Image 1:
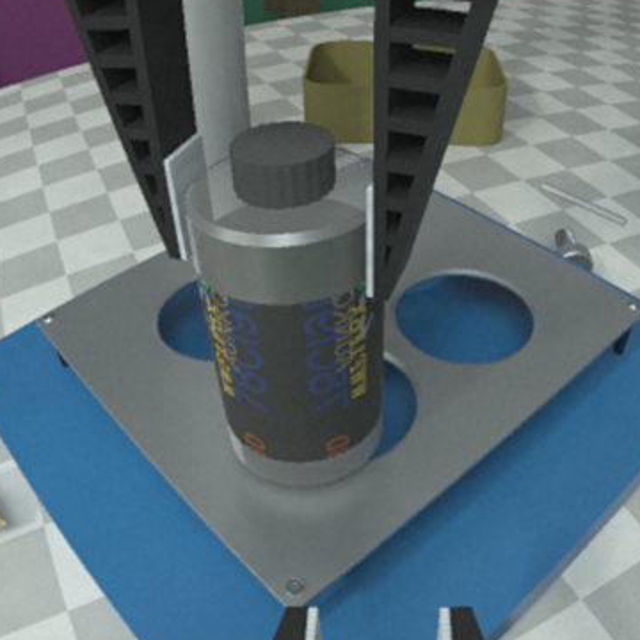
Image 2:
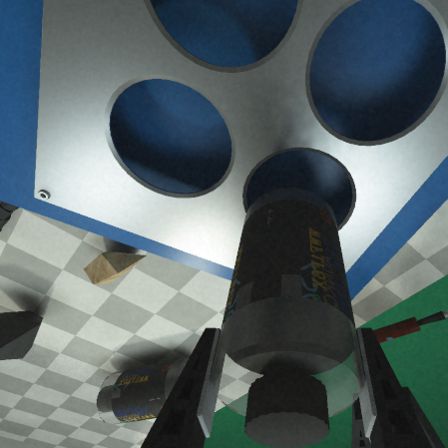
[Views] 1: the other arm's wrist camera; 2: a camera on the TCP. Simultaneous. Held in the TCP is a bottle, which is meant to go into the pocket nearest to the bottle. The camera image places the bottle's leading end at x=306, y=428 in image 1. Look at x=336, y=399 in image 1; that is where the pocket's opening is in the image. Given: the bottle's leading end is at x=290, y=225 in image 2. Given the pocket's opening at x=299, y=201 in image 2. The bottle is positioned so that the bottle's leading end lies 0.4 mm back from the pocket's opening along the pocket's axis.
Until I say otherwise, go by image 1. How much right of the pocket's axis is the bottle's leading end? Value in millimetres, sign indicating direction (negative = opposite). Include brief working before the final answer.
Leading end at x=306, y=428, pocket at x=336, y=399
Gap along the axis ≈ 0.4 mm
Pushed straight in, it lands at x=306, y=429
Its miss has a component of 32.3 px left
Scale that way ≈ 2.81 px/mm
Offset = 32.3 / 2.81 = 11.5 mm
Final answer: -11.5
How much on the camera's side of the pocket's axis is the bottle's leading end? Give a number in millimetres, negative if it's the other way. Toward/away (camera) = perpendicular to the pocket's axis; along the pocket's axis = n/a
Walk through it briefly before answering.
Image 1: leading end at x=306, y=428, pocket at x=336, y=399
Image 2: leading end at x=290, y=225, pocket at x=299, y=201
Let g be the gap along the axis, d the offset away from image 1's camera, and s the offset to the right in image 1
s ≈ -11.5 mm
In image 1 it looks -9.4 mm out along the axis: 0.68 g + 0.73 d + 0.02 s = -9.4
In image 2 it looks 14.1 mm out along the axis: 0.53 g - 0.78 d - 0.33 s = 14.1
Solving: g = 0.4 mm, d = -12.9 mm
Final answer: 12.9
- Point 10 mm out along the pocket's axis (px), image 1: x=335, y=380
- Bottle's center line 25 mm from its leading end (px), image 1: x=301, y=377
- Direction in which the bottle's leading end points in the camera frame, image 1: [-0.02, 0.69, 0.72]
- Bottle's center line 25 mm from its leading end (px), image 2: x=289, y=254
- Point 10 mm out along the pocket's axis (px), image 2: x=299, y=211
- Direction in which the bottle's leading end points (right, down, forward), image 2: [0.00, -0.59, 0.81]
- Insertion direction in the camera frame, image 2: [0.00, -0.59, 0.81]
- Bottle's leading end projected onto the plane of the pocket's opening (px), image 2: x=290, y=225
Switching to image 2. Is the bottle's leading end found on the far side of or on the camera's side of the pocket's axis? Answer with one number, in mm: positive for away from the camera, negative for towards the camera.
16.5
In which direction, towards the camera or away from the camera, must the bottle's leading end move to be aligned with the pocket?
Towards
